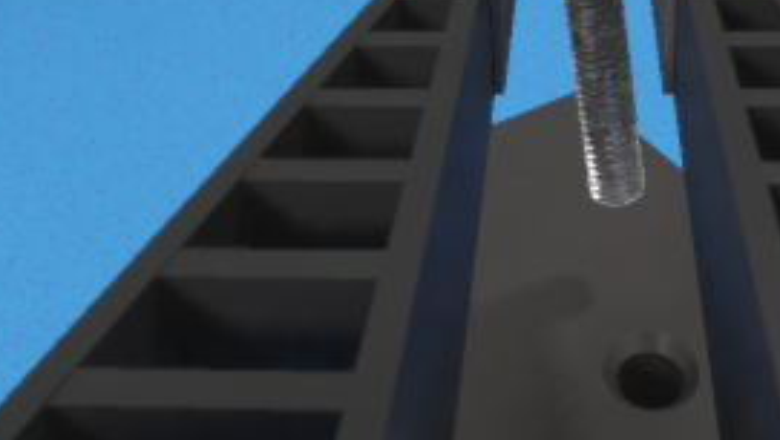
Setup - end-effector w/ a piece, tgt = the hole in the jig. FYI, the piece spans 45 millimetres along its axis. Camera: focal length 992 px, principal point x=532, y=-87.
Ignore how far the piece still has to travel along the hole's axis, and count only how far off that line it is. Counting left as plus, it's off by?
4.9 mm

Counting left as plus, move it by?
-4.9 mm

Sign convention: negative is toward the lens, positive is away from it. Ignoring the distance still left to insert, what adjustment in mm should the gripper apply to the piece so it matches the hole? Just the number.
-17.2

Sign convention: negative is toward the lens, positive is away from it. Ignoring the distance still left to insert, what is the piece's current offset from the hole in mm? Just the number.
17.2

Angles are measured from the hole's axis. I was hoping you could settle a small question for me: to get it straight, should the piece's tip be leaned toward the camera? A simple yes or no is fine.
No

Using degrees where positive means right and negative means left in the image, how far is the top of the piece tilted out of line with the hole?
-6°
